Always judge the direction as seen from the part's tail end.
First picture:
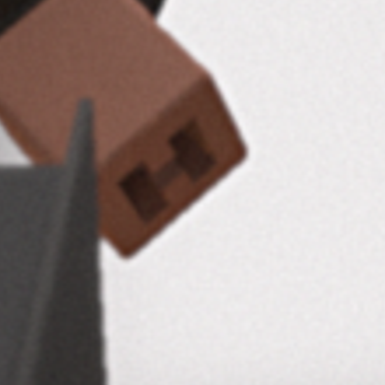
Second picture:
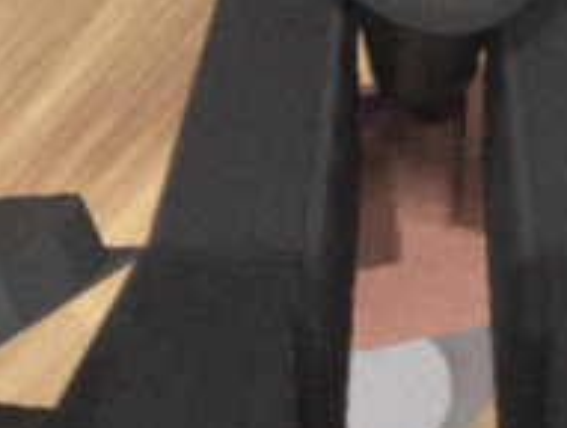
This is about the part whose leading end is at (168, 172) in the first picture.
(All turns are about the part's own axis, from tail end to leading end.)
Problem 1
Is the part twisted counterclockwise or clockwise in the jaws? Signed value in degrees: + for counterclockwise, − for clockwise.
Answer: +13
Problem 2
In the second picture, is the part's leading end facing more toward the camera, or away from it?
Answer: away
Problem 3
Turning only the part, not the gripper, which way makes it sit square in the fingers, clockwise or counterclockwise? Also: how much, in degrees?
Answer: clockwise, 13°
